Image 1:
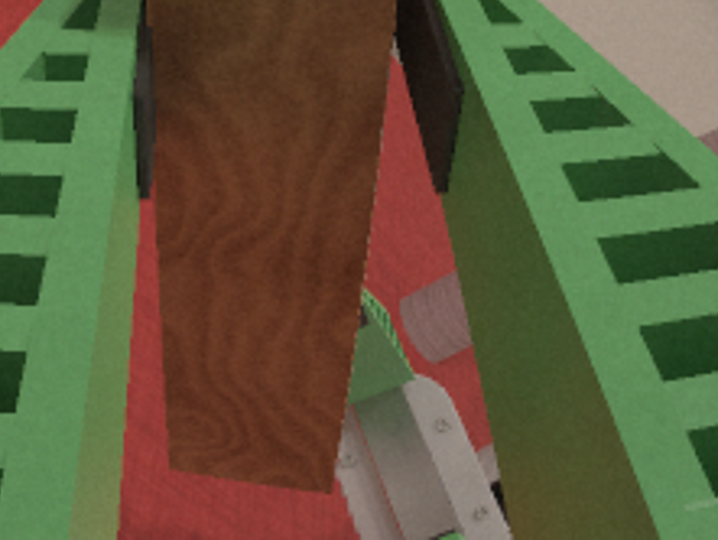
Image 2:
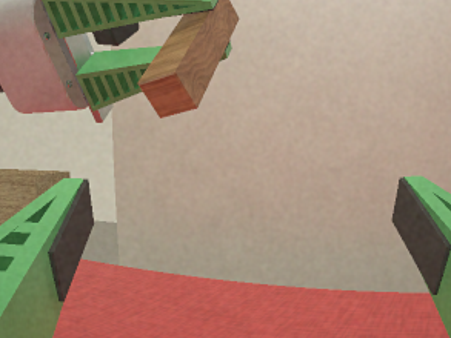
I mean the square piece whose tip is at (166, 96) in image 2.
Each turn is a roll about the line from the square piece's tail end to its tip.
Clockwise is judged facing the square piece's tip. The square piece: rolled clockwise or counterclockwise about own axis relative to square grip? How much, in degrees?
12 deg counterclockwise

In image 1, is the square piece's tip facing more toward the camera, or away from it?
Away

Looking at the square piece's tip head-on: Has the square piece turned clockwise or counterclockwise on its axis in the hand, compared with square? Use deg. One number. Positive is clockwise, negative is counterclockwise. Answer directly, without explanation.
-12

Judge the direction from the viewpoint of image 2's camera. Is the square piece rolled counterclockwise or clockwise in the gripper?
Counterclockwise

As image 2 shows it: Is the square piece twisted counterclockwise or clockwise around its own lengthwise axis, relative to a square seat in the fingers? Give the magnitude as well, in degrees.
12 deg counterclockwise
